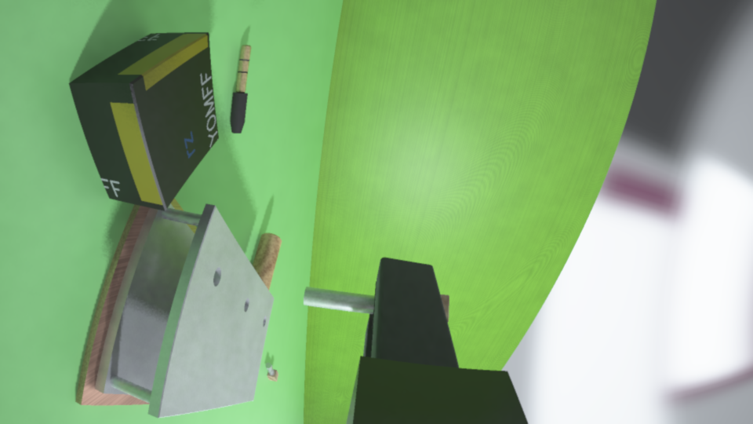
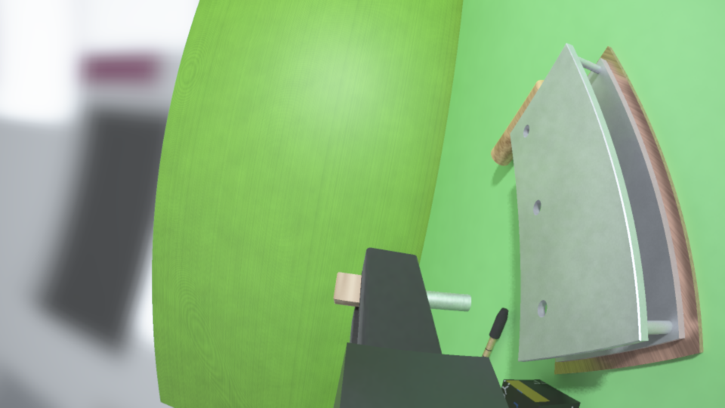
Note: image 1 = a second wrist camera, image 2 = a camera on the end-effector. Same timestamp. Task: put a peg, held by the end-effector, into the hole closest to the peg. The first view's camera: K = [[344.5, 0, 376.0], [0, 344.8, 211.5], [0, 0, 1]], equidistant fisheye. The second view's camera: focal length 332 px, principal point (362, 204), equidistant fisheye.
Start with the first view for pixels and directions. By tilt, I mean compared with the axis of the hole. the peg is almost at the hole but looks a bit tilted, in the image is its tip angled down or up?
its tip is angled down.
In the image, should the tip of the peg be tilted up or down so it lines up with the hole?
up
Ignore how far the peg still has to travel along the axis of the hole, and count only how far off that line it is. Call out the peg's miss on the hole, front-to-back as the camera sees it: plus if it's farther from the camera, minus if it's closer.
-1 mm
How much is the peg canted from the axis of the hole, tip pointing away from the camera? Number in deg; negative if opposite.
+2
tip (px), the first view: (305, 295)
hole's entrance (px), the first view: (217, 276)
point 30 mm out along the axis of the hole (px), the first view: (281, 291)
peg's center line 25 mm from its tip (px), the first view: (364, 303)
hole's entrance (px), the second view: (542, 308)
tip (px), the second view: (468, 303)
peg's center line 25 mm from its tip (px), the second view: (414, 298)
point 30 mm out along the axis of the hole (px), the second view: (489, 303)
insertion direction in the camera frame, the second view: [0.98, 0.18, 0.00]
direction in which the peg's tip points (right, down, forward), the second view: [0.99, 0.13, -0.01]
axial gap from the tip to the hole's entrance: 40 mm
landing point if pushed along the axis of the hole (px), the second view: (542, 310)
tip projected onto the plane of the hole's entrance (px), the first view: (216, 276)
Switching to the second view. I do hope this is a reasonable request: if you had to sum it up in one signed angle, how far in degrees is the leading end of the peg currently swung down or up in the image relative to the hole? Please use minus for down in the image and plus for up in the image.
+3°
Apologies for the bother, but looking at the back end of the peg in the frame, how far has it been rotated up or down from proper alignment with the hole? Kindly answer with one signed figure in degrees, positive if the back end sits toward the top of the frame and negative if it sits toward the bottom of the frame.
-3°
